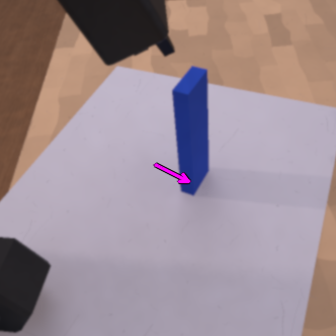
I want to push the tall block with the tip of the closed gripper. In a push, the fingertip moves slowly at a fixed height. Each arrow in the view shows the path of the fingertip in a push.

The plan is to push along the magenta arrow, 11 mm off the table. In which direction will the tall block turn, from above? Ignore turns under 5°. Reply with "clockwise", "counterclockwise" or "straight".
counterclockwise
